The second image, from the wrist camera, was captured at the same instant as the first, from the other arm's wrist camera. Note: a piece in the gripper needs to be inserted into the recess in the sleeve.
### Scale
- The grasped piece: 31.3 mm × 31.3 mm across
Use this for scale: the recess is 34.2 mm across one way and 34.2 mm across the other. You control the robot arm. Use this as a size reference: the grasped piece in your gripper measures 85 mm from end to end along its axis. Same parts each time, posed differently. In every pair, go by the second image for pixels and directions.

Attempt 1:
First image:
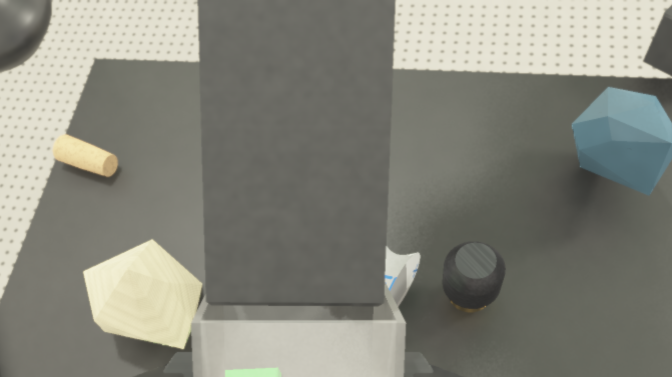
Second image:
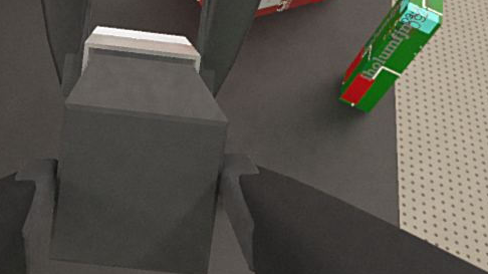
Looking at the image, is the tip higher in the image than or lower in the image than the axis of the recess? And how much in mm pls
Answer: 0.1 mm lower

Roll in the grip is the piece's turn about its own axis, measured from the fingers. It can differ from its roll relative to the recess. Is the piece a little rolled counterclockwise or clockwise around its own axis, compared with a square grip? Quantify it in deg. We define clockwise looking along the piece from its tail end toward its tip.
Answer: 8 deg clockwise

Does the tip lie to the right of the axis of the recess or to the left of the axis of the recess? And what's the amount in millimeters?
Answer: 0.6 mm right
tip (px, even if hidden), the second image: (138, 107)

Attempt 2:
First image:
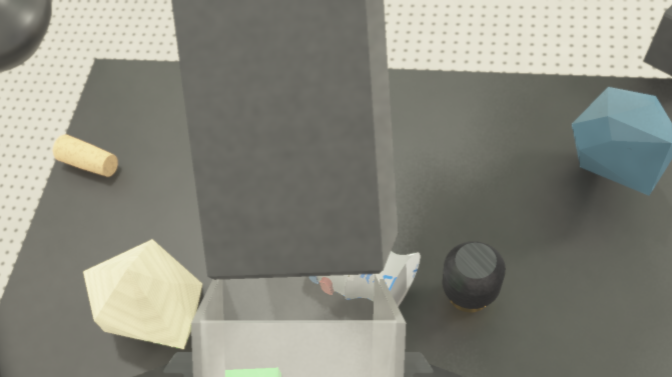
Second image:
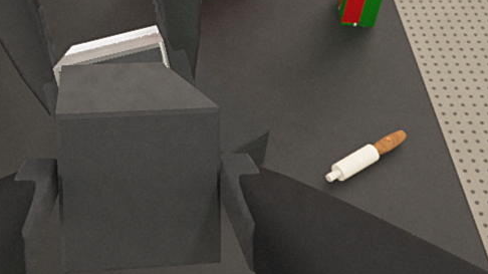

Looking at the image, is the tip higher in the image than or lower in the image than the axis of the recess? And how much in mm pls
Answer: 0.5 mm higher

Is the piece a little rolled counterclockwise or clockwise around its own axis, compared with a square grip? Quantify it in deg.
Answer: 0 deg

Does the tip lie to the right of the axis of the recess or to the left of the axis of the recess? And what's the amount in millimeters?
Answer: 2.7 mm left
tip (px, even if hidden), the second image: (113, 112)

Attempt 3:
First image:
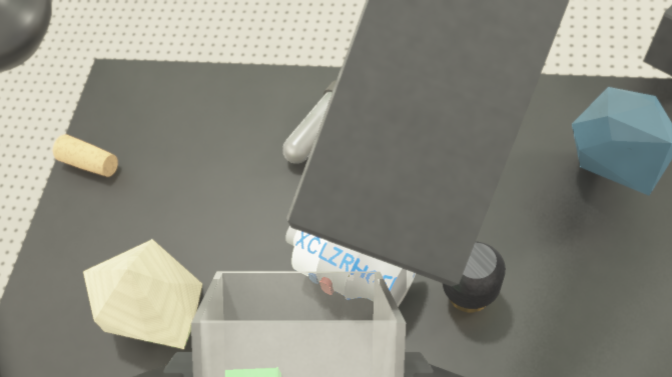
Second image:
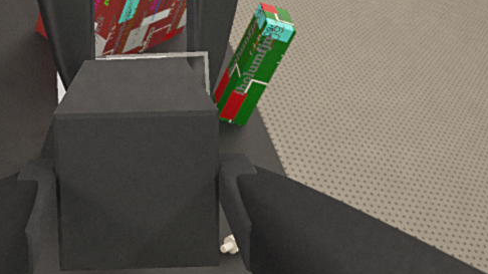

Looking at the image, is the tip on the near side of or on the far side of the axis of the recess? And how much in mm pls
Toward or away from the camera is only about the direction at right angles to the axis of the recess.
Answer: 12.3 mm to the near side

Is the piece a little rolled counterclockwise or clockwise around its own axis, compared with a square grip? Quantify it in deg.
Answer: 0 deg
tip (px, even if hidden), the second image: (136, 107)
